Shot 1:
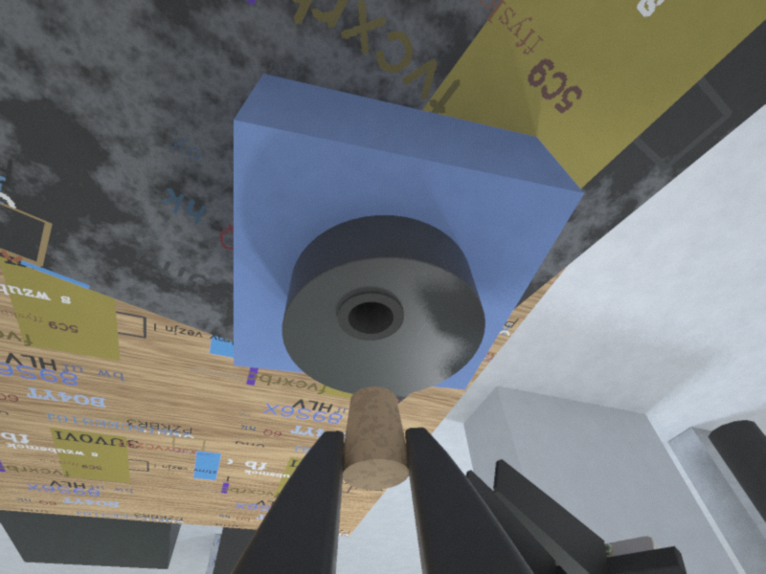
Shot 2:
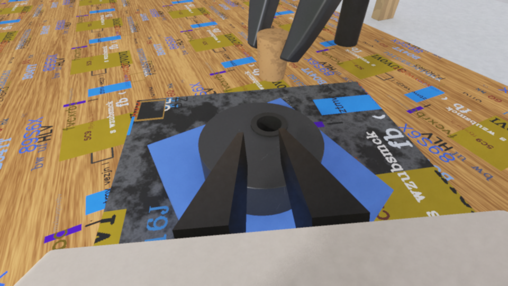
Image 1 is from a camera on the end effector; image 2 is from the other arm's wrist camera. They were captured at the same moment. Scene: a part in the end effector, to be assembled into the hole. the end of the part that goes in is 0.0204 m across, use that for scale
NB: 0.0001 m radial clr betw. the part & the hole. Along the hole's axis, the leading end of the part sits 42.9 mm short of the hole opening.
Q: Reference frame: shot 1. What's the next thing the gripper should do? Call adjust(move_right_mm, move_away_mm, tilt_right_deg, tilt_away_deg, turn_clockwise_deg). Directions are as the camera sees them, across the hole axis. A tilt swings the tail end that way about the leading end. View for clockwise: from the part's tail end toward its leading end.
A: adjust(0.0, 0.0, 0, 0, 0)
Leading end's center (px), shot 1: (373, 400)
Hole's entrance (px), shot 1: (370, 318)
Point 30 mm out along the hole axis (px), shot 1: (372, 372)
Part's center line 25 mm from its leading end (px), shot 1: (375, 466)
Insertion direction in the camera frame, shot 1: [-0.04, -0.66, 0.75]
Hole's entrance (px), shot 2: (269, 123)
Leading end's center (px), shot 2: (271, 75)
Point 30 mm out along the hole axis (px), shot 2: (270, 91)
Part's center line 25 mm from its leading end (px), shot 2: (273, 39)
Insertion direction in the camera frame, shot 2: [0.00, 0.72, 0.69]
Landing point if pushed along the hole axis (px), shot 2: (269, 123)
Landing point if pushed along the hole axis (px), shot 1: (370, 318)

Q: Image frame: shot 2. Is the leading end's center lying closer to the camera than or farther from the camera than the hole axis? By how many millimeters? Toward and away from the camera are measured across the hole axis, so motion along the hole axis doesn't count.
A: 0 mm
